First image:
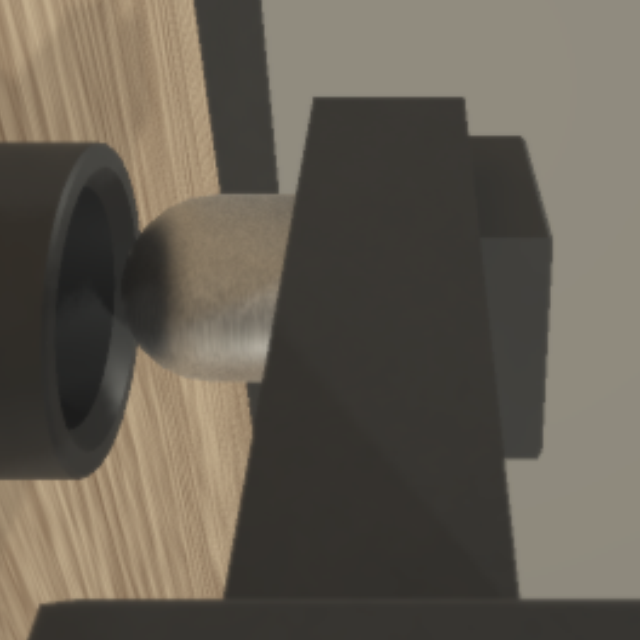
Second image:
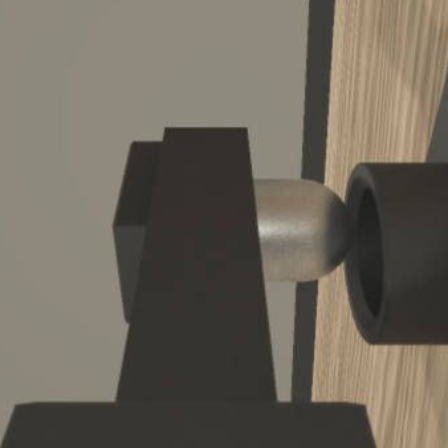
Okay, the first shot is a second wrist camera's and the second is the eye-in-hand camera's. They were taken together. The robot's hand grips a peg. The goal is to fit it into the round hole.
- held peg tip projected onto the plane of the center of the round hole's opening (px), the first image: (115, 286)
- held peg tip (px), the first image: (125, 286)
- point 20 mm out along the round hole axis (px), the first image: (303, 305)
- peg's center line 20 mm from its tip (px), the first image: (318, 286)
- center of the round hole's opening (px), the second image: (361, 250)
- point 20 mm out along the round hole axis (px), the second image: (252, 250)
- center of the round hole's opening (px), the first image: (101, 305)
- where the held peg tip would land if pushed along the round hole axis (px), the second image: (356, 229)
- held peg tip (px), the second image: (350, 229)
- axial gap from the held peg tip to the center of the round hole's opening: 1.1 mm
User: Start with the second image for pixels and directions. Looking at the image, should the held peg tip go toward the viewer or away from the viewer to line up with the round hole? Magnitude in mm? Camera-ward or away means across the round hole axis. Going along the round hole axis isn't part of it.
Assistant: 3.0 mm toward
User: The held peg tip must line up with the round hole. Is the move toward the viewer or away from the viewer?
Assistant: toward
